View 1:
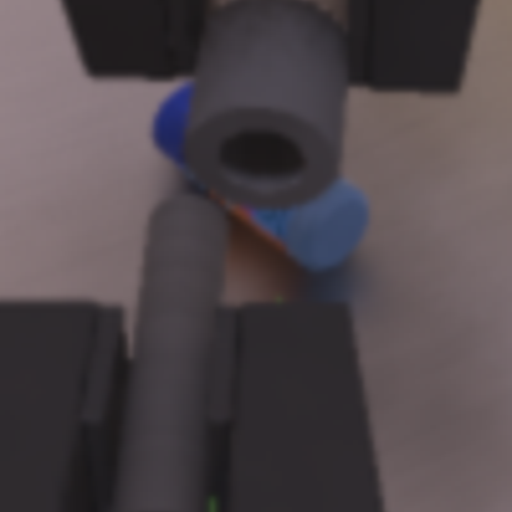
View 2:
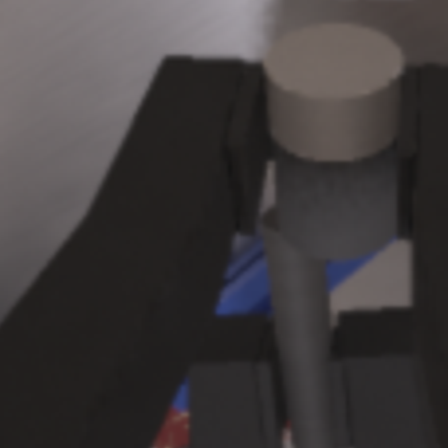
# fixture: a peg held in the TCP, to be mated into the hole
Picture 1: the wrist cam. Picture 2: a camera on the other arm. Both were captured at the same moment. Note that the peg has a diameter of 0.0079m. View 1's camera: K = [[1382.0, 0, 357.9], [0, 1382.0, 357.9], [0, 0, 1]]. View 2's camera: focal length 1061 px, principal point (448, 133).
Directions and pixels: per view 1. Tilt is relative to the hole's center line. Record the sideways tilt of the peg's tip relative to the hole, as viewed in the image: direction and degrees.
Left, 3°
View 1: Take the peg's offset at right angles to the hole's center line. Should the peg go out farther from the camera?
No
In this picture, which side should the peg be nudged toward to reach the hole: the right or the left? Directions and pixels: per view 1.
It should be nudged toward the right.
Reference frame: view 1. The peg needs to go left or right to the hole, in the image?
Right
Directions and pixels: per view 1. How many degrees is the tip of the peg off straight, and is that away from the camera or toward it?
11°, away from the camera
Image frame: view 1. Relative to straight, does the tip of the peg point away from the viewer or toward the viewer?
away
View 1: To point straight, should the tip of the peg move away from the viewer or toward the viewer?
toward
